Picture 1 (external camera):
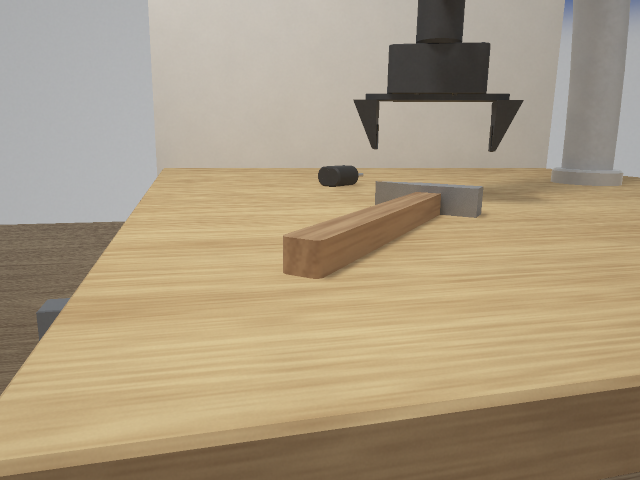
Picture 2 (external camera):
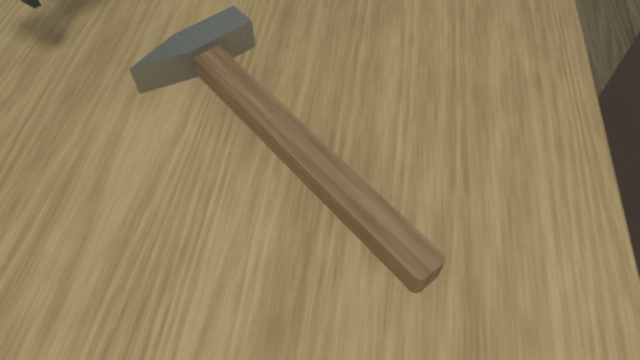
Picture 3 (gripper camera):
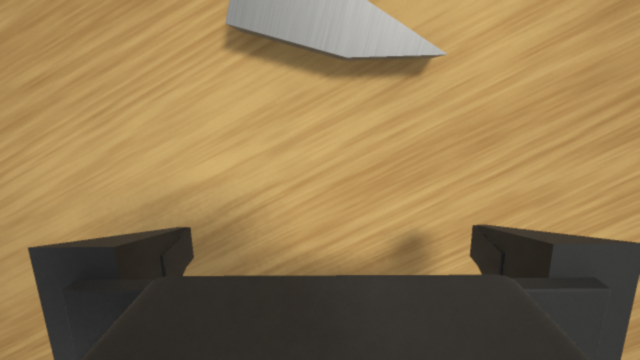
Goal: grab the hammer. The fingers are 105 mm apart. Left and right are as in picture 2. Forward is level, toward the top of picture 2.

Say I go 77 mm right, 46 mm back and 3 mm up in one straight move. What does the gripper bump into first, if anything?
Nothing
